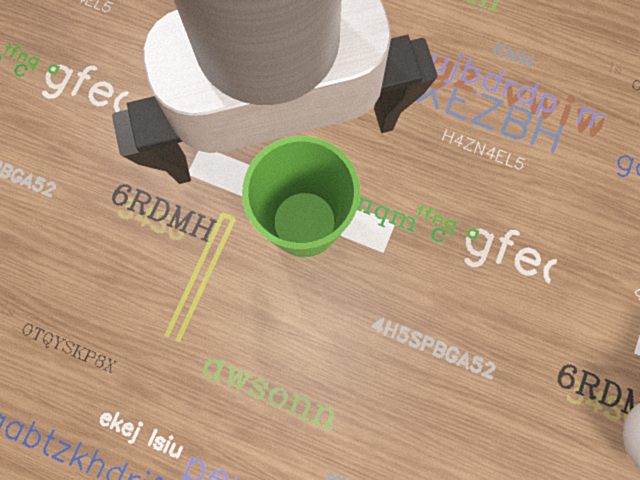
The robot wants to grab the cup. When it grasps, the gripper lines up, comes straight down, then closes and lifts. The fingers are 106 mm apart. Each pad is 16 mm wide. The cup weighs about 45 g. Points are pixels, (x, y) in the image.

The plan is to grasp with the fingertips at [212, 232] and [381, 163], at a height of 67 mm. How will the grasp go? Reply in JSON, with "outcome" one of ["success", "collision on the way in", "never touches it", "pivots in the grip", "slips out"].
{"outcome": "success"}
